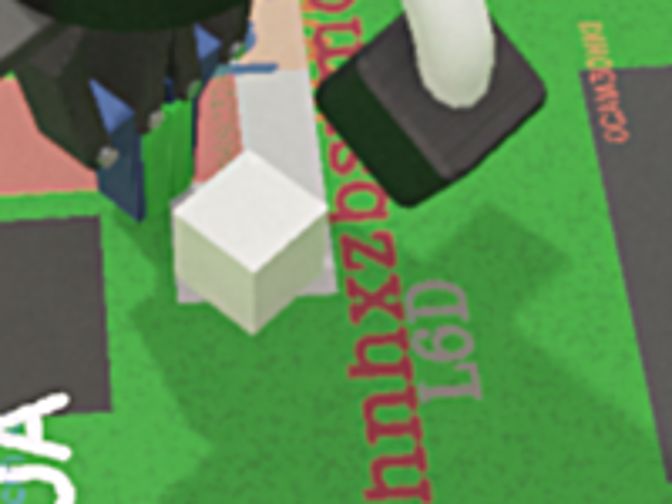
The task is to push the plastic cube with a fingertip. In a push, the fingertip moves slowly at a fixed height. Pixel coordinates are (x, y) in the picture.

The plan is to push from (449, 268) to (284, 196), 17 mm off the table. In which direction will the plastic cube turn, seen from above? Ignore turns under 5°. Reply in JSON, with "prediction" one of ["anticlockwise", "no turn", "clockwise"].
{"prediction": "anticlockwise"}
